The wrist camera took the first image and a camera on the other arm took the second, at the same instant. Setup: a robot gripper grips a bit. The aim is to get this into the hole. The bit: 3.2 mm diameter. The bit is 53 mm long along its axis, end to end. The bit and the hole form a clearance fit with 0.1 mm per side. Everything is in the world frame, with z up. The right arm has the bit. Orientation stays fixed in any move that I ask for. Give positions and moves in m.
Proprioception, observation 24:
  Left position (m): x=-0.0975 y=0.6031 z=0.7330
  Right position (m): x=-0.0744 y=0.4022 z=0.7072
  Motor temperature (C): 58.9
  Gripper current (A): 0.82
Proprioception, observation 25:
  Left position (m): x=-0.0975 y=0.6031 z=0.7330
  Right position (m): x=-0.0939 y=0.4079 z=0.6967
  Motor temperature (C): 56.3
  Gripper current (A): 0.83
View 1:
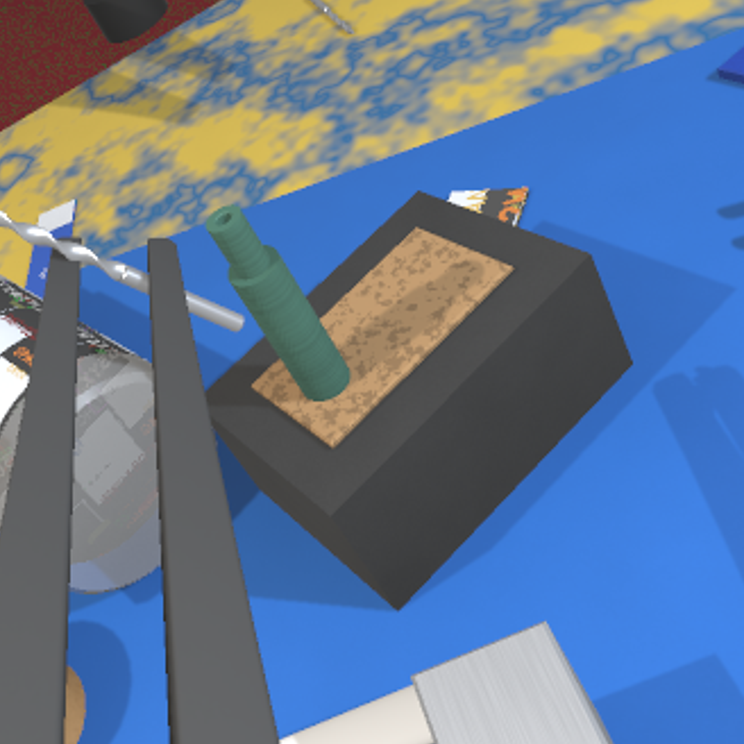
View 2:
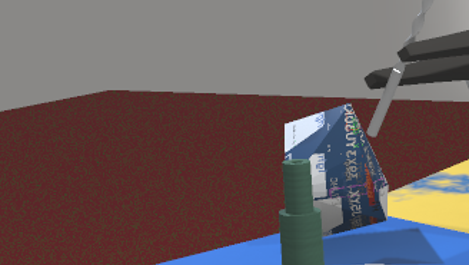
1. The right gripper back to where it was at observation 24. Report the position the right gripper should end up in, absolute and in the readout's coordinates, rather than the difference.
x=-0.0744 y=0.4022 z=0.7072

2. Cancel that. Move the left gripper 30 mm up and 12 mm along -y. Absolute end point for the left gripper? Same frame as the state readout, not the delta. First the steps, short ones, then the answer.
Now at x=-0.0975 y=0.6031 z=0.7330
Move by x=0.0000 y=-0.0120 z=0.0300
x: -0.0975 + 0.0000 = -0.0975
y: 0.6031 - 0.0120 = 0.5911
z: 0.7330 + 0.0300 = 0.7630
Answer: x=-0.0975 y=0.5911 z=0.7630
